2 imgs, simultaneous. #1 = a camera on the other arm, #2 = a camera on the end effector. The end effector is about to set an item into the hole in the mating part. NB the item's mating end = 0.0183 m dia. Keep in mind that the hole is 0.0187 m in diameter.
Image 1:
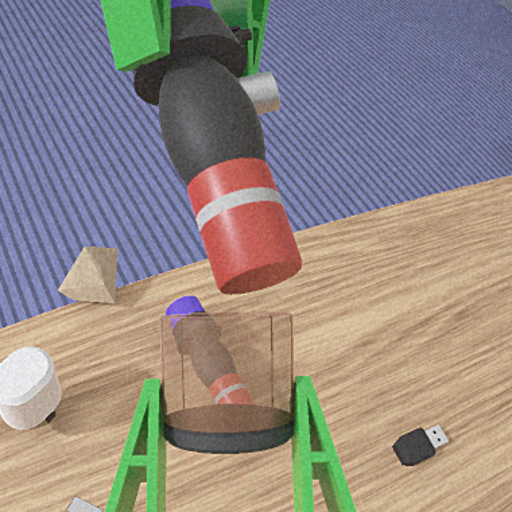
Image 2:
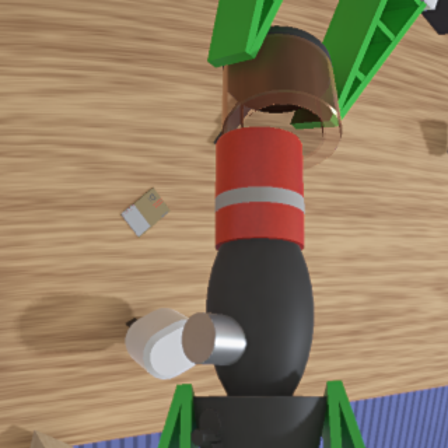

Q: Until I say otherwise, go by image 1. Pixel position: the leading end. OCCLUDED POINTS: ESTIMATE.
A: (261, 278)
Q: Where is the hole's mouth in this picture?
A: (226, 314)
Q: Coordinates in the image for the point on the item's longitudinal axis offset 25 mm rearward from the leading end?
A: (226, 173)
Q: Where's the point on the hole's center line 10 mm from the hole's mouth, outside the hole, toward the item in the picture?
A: (225, 265)
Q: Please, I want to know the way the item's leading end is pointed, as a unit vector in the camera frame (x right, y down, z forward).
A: [0.27, 0.95, -0.12]
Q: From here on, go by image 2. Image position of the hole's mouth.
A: (282, 135)
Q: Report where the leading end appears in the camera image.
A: (258, 142)
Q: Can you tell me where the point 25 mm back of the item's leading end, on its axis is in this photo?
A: (259, 256)
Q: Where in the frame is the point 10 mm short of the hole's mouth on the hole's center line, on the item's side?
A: (284, 167)
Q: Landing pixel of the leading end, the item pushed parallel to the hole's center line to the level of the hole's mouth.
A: (258, 120)
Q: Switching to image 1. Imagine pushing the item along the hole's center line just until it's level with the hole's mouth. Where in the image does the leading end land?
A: (261, 313)
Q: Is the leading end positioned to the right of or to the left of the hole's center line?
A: right
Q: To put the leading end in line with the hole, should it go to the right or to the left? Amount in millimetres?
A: 7 mm left
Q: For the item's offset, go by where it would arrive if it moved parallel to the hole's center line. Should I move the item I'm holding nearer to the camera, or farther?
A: I should move it nearer.
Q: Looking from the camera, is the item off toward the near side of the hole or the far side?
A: Far side
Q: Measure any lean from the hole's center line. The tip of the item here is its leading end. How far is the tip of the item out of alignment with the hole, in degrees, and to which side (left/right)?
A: 15 degrees, right
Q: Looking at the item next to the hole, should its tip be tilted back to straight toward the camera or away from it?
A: Its tip should be tilted back away from the camera.
